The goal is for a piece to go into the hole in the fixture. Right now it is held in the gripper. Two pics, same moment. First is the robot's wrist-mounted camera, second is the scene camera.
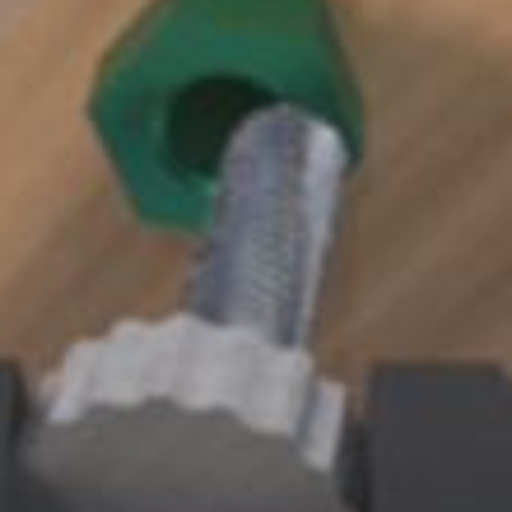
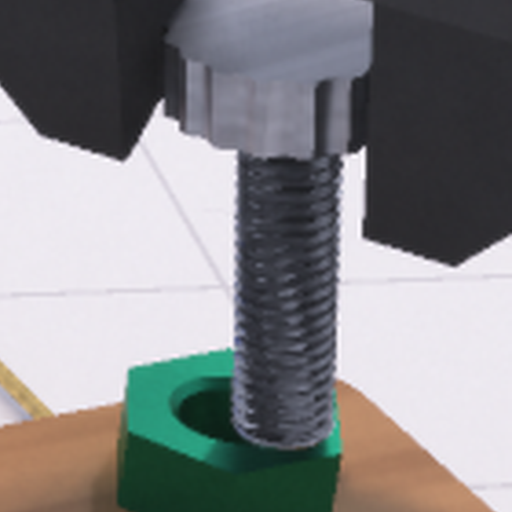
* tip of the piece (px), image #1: x=288, y=155
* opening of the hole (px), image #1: x=224, y=135
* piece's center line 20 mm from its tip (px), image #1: x=234, y=346
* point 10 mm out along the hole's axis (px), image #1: x=211, y=218
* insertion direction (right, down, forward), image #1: [0.04, -0.56, 0.83]
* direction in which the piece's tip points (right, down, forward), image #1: [0.14, -0.59, 0.79]
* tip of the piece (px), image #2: x=282, y=425
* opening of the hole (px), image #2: x=232, y=409
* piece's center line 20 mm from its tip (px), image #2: x=288, y=204
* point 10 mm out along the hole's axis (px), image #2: x=249, y=302
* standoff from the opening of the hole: 0.6 mm
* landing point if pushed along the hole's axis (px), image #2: x=281, y=431
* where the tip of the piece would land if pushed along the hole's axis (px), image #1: x=289, y=150
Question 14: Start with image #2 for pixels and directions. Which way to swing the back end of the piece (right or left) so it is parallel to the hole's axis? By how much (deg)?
6 deg right
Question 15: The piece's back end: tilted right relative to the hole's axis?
no
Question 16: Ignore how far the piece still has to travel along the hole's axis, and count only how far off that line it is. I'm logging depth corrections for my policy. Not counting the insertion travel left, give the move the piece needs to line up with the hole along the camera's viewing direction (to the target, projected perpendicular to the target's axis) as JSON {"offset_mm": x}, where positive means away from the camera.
{"offset_mm": 2.0}
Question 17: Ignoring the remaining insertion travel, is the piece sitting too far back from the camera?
No.
